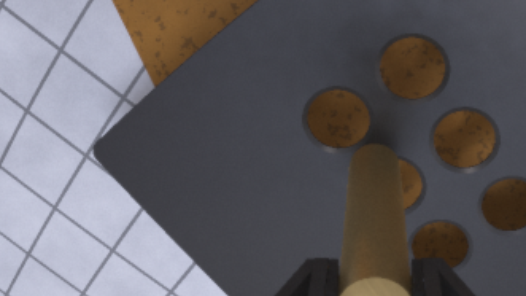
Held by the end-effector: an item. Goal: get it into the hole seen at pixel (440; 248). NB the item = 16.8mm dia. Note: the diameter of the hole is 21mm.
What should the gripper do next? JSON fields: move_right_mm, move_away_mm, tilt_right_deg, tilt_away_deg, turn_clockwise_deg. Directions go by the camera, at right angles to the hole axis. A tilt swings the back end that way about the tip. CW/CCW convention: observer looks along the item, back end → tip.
{"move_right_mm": 22.9, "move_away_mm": 35.7, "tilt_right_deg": -3, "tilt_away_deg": 3, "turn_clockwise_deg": 0}
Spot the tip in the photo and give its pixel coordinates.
(374, 167)
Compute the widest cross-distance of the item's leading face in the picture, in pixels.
51
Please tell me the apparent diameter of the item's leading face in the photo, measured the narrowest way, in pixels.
47
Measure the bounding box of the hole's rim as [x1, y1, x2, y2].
[411, 223, 468, 272]
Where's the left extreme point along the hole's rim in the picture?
(411, 248)
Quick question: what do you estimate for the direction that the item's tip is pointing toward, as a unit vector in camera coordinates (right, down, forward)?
[0.02, -0.51, 0.86]
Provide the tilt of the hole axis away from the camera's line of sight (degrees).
31
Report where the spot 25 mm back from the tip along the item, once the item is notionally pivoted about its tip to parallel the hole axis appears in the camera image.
(370, 202)
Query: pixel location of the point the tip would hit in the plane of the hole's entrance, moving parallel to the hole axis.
(375, 158)
